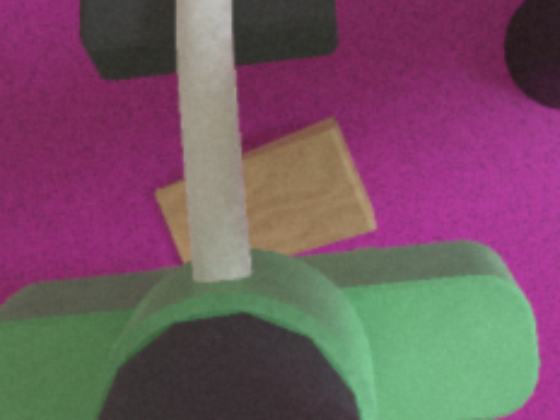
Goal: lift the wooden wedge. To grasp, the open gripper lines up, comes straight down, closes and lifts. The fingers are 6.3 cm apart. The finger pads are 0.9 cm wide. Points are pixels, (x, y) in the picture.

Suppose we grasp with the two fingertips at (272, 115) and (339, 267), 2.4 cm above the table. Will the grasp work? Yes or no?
Yes
